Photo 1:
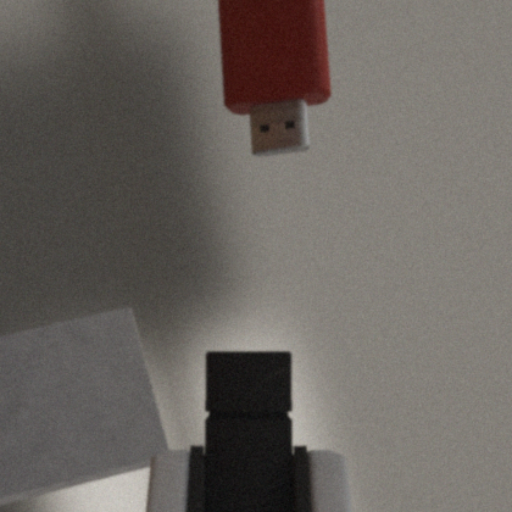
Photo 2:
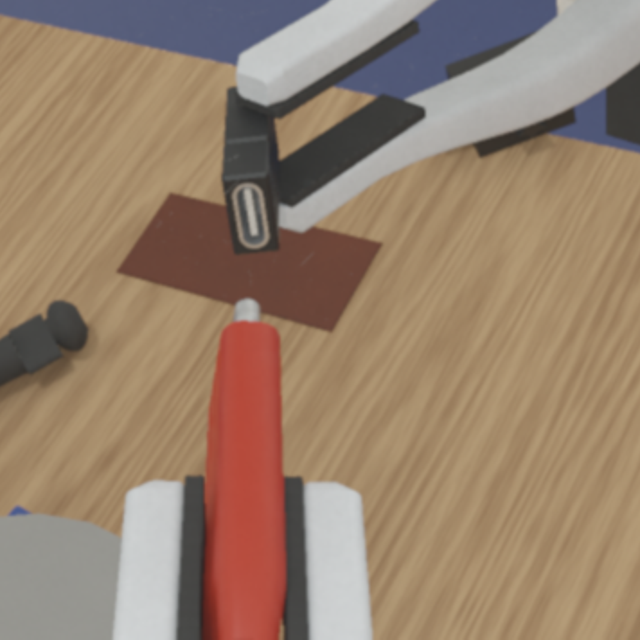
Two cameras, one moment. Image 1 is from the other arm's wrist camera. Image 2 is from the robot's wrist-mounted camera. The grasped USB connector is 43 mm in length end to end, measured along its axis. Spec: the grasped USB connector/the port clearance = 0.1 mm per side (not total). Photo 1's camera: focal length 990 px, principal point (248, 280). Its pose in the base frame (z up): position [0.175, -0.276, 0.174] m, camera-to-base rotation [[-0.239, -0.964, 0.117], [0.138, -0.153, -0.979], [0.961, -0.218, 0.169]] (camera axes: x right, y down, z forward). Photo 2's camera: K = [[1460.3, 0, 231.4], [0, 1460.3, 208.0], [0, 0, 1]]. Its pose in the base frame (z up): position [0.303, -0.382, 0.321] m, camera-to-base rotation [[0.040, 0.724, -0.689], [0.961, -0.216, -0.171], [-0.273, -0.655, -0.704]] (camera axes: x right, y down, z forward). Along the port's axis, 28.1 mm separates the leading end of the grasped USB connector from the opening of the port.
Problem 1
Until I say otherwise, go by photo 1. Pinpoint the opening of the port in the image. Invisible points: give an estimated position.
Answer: (248, 352)
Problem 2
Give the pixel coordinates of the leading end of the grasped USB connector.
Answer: (280, 152)
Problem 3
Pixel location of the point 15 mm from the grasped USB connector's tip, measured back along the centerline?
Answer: (274, 50)
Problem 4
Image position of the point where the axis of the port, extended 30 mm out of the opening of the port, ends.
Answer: (248, 139)
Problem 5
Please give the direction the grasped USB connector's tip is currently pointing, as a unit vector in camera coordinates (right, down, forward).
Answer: [0.06, 0.99, -0.15]
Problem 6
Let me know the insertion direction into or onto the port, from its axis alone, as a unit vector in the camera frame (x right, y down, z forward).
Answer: [0.00, 0.99, -0.15]
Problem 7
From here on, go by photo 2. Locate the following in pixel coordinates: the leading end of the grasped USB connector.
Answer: (243, 328)
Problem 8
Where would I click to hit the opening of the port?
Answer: (250, 216)
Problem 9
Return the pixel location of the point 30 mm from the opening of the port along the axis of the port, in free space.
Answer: (246, 373)
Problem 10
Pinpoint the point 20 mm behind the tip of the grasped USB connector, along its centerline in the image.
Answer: (242, 470)
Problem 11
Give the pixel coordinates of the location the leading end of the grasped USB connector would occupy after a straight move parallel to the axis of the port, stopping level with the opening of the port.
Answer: (248, 184)
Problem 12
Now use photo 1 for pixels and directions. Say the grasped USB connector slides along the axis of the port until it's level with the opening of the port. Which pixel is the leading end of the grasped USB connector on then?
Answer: (281, 352)
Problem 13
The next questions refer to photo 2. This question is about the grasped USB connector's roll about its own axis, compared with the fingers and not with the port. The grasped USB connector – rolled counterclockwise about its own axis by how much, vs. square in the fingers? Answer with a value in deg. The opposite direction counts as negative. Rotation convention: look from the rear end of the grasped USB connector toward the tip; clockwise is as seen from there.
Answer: -7
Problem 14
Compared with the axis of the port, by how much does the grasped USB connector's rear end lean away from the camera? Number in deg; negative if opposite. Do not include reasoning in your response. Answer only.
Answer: 3
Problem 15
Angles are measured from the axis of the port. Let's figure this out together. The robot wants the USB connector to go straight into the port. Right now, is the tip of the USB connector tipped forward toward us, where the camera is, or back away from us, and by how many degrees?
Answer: Forward toward us, 3 degrees.
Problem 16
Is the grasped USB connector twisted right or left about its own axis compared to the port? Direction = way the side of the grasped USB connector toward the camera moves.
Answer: Right
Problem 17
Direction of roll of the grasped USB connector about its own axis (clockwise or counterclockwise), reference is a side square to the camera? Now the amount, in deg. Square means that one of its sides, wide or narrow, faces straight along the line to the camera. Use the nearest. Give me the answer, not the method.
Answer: 7° clockwise
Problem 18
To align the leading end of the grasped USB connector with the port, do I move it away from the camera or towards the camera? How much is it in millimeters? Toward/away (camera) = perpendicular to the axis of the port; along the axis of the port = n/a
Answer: 4.5 mm away
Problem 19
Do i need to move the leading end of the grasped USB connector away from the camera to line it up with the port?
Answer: Yes
